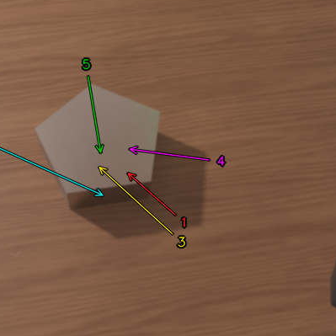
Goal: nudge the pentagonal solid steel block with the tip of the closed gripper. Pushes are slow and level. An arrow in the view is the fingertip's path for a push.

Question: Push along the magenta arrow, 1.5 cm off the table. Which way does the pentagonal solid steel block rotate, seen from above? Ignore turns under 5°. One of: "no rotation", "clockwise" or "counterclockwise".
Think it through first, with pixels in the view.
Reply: The push goes from (209, 159) to (130, 149).
In the view, it goes mostly left.
The center of mass is at (101, 147). Projected to the push's height, it's at (100, 143).
The push's line passes through the center of mass.
Pushing left, through the center of mass, slides it with almost no turn.
Answer: no rotation
